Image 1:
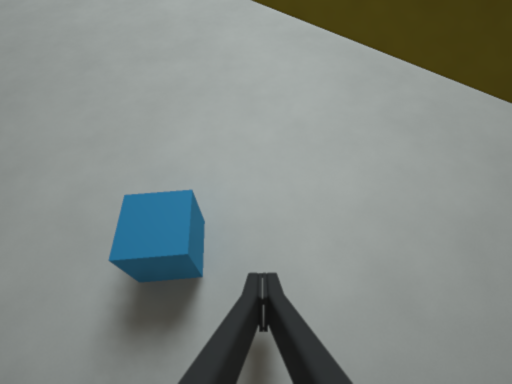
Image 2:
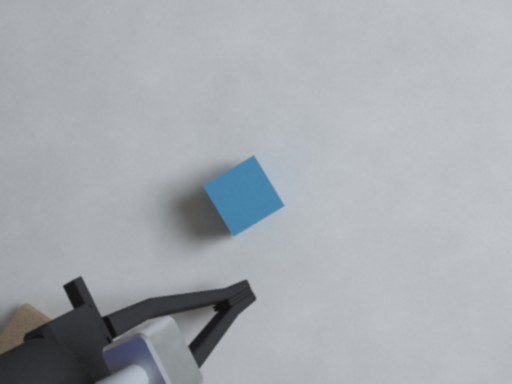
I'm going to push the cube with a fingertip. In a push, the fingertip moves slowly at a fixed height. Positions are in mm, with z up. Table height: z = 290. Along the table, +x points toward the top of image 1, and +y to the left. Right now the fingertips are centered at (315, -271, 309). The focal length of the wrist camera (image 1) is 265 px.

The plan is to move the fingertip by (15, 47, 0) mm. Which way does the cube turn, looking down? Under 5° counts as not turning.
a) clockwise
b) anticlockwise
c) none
a

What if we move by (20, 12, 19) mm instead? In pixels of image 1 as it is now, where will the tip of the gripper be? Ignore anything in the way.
(238, 238)

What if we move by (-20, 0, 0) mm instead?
(263, 330)

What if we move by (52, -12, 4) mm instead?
(280, 199)
